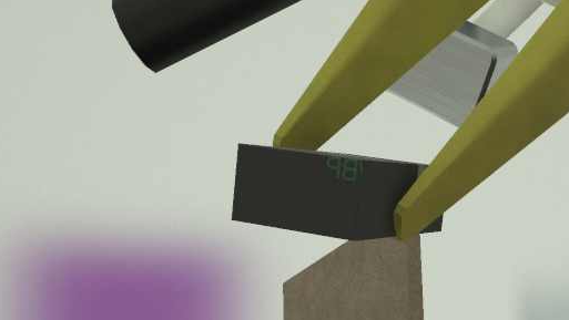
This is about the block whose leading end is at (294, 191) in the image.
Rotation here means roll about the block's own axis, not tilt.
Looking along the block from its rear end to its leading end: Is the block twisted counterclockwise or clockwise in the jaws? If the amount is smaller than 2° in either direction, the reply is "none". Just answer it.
Clockwise
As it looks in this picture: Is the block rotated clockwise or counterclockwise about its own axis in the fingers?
Counterclockwise
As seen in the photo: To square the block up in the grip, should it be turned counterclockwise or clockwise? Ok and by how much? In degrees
19.3° clockwise
